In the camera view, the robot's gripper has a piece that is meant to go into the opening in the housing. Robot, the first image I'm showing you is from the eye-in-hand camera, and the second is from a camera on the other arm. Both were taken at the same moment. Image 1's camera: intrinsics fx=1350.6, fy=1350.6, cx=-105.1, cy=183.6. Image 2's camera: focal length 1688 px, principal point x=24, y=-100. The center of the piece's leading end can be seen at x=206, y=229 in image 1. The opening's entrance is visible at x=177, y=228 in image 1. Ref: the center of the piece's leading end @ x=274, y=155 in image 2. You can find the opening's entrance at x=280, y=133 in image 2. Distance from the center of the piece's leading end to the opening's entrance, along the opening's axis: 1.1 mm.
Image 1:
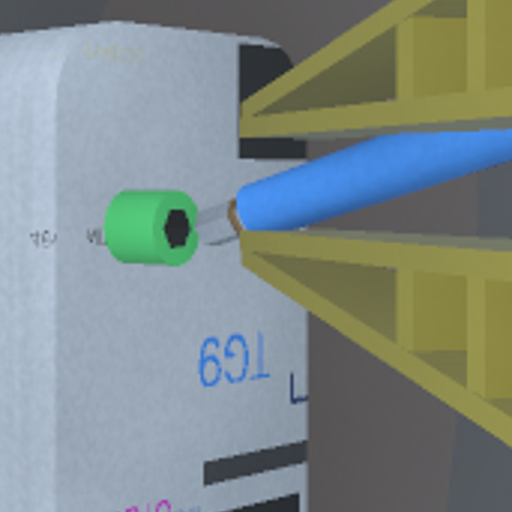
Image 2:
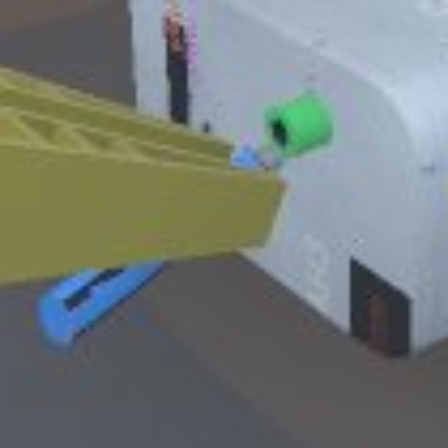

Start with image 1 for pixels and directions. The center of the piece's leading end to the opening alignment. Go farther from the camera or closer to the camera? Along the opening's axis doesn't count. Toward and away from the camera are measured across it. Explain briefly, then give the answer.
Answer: Image 1: tip at x=206, y=229, opening at x=177, y=228
Image 2: tip at x=274, y=155, opening at x=280, y=133
Let g be the gap along the axis, d the offset away from image 1's camera, and s the offset downward in image 1
s ≈ 0.0 mm
In image 1 it looks 2.8 mm out along the axis: 0.79 g + 0.62 d = 2.8
In image 2 it looks 2.5 mm across the axis (down is positive): 0.79 d - 0.61 s = 2.5
Solving: g = 1.1 mm, d = 3.2 mm
=> Closer

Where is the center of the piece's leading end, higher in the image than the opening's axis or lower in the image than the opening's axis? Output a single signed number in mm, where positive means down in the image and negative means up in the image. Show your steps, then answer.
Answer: Tip at x=206, y=229, opening at x=177, y=228
Gap along the axis ≈ 1.1 mm
Pushed straight in, it lands at x=197, y=229
Its miss has a component of 0.1 px down in the image
Scale that way ≈ 10.25 px/mm
Offset = 0.1 / 10.25 = 0.0 mm
=> 0.0

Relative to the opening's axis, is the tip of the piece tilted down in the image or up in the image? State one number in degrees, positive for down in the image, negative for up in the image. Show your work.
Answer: Tip at x=206, y=229
20 mm back along its center line: x=389, y=166
If it were straight, that would be at x=396, y=235
The difference has a component of 68.9 px up in the image
At about 11.52 px/mm, that's 68.9 / 11.52 = 6.0 mm
Its rear end leans asin(6.0 / 20) = 17° that way, so its tip points down in the image
=> 17

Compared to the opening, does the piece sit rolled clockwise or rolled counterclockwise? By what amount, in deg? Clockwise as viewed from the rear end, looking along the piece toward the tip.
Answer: Can't tell exactly from this view: probably between 11° clockwise and 17° counterclockwise. I'd look again from closer, or from another side.

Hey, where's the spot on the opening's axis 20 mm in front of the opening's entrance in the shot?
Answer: x=365, y=234

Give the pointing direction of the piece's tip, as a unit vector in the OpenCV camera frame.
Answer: [-0.63, 0.30, 0.71]

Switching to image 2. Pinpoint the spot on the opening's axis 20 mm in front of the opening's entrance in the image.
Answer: x=158, y=179

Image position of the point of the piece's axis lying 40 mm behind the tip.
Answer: x=83, y=299

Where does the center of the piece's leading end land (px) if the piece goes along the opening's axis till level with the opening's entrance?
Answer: x=280, y=152
